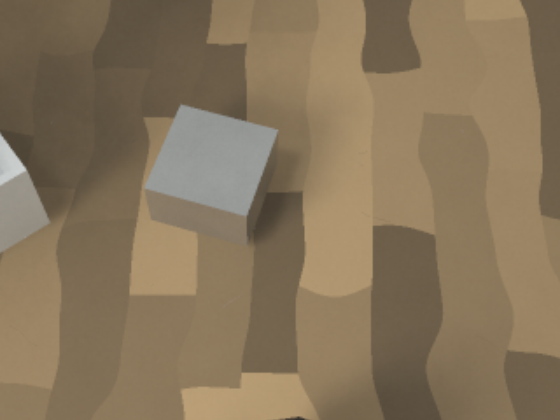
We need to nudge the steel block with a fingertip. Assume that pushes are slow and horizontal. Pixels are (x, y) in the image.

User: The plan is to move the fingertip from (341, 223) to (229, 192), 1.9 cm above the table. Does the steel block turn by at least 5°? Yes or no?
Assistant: Yes
